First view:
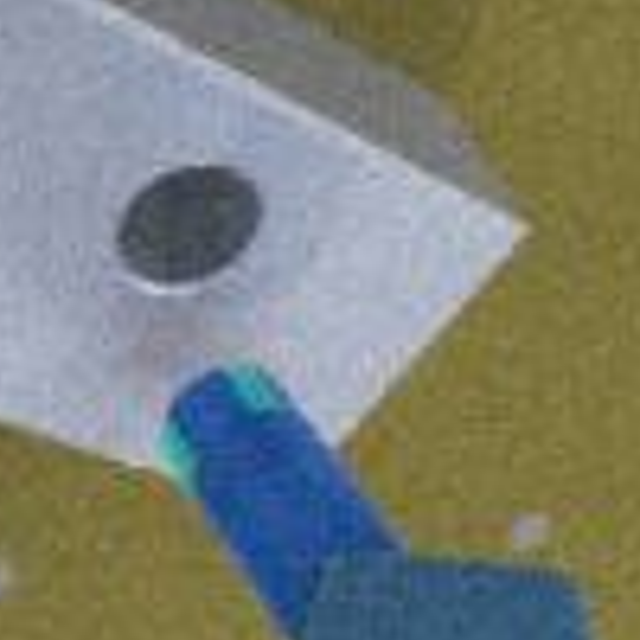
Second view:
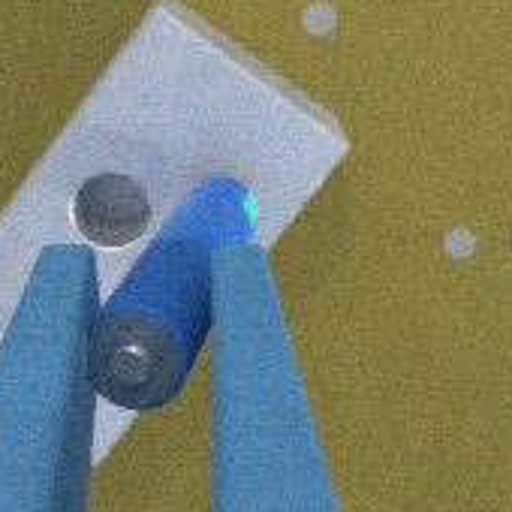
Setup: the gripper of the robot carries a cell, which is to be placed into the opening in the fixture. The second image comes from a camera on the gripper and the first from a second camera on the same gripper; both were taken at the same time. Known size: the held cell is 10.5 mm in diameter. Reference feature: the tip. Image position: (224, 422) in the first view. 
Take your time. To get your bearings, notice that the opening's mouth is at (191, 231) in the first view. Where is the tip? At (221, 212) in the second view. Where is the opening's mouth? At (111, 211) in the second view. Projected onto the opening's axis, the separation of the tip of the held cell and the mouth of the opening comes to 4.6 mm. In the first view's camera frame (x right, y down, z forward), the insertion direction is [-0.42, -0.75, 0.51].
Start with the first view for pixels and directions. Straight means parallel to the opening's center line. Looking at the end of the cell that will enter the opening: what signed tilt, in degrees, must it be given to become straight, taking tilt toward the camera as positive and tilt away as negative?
10°
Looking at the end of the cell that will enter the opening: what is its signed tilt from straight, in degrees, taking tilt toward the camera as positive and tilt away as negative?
-10°
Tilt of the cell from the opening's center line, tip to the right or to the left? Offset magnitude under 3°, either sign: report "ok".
left
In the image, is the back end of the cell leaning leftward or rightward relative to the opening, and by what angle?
Rightward, 5°
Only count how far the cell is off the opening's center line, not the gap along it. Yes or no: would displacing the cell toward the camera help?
Yes
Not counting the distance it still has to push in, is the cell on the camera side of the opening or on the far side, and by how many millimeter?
On the far side, 14.8 mm.
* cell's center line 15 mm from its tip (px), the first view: (301, 530)
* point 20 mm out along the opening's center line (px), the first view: (293, 418)
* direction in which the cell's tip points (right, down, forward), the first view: [-0.46, -0.61, 0.65]
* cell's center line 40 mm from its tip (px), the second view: (144, 341)
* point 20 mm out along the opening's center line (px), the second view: (95, 266)
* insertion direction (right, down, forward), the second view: [0.00, -0.18, 0.98]
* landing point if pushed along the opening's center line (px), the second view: (220, 201)
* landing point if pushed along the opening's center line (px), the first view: (204, 382)
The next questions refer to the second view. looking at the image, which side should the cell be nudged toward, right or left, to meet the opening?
left
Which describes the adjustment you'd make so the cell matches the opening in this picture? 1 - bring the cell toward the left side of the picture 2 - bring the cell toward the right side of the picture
1
